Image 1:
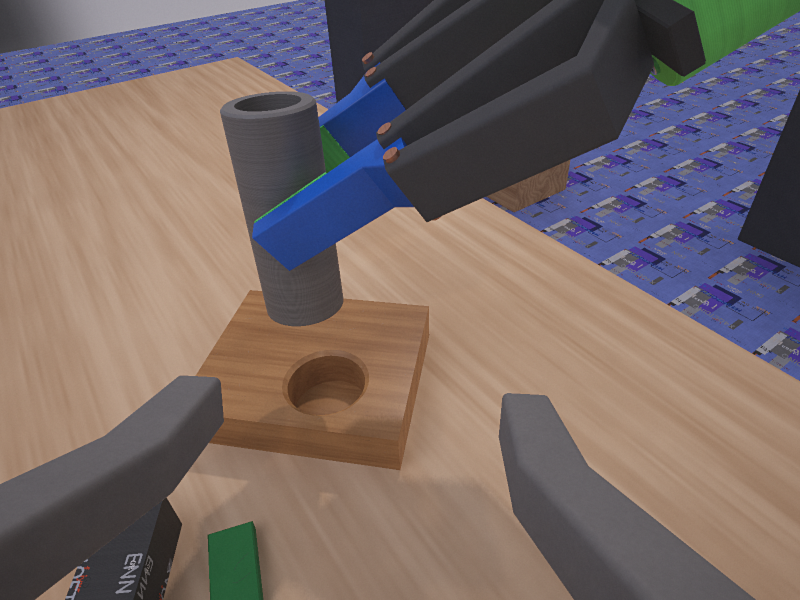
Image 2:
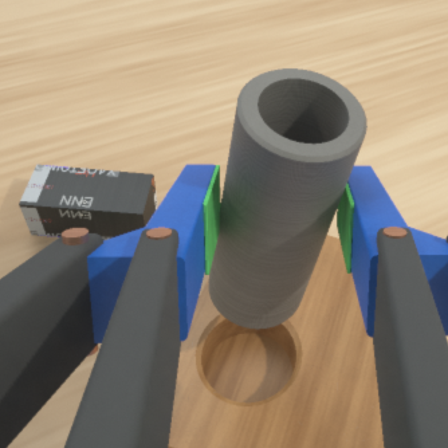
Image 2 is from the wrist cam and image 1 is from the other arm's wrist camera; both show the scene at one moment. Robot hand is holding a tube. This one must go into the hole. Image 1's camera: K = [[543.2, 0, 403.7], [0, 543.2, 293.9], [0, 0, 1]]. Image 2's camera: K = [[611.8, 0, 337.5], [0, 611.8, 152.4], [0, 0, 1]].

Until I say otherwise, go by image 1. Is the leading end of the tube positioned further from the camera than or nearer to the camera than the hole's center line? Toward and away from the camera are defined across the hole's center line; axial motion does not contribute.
further

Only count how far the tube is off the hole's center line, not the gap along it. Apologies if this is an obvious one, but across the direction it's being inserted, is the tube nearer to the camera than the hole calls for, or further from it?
further

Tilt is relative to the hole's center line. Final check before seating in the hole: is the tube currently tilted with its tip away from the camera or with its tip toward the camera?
It is tilted with its tip 6° toward the camera.

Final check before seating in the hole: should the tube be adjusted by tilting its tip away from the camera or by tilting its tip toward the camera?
It should be adjusted by tilting its tip 6° away from the camera.

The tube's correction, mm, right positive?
2.0 mm

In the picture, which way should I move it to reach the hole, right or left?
right
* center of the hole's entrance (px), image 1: (325, 380)
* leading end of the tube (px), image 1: (305, 303)
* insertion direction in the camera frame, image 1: [0.04, 0.77, 0.63]
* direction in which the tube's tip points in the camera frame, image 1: [0.05, 0.83, 0.55]
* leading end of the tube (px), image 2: (256, 284)
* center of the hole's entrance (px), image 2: (249, 352)
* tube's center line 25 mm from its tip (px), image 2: (268, 240)
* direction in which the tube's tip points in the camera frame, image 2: [-0.23, 0.67, 0.71]
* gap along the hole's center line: 45.1 mm
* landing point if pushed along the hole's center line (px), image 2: (252, 347)
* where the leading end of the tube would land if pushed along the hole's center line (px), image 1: (320, 379)
